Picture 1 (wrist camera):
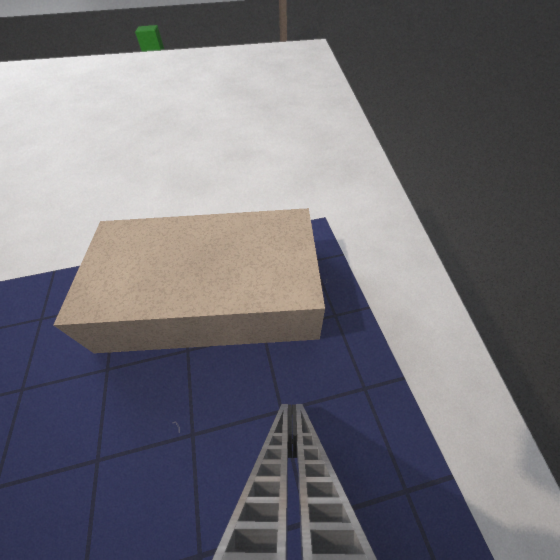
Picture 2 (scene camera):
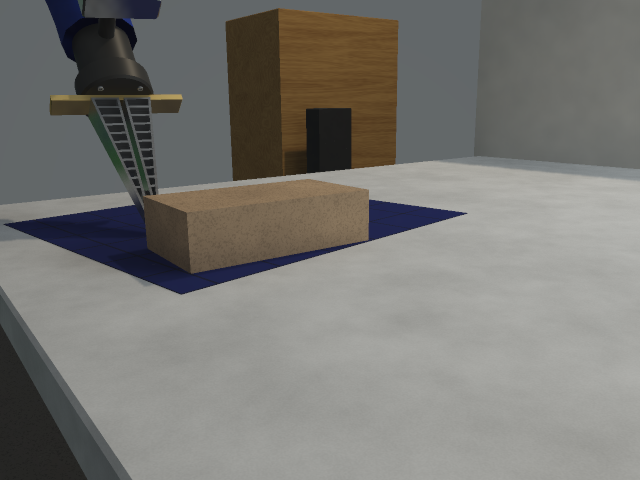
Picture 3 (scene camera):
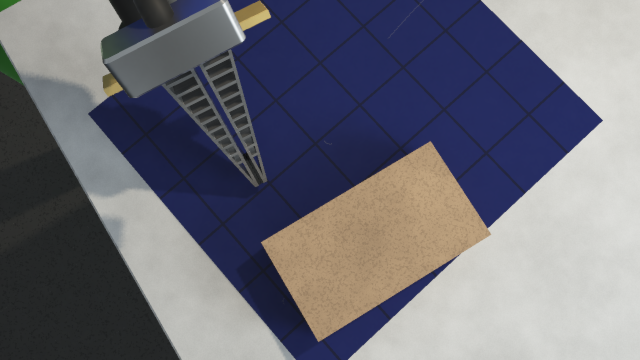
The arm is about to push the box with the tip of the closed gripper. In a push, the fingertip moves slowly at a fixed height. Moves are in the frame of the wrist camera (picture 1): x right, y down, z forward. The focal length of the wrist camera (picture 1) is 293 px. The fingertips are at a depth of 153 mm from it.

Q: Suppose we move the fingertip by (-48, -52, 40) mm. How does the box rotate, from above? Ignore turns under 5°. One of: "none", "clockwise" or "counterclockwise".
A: none

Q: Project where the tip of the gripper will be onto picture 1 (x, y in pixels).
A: (217, 307)
